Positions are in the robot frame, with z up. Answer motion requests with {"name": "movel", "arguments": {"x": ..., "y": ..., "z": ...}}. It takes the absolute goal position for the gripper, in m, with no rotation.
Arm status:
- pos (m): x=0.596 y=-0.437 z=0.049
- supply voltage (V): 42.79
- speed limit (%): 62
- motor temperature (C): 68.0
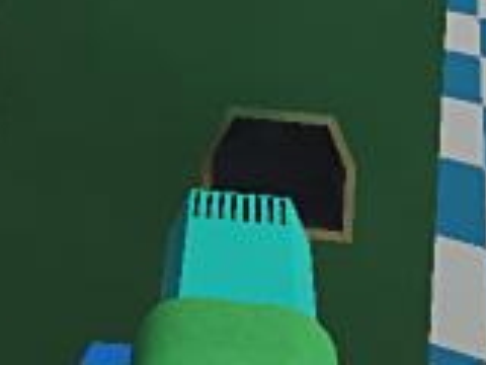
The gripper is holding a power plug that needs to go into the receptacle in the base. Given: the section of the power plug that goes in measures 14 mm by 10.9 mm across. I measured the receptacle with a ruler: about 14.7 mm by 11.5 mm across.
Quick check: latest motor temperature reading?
68.0 C
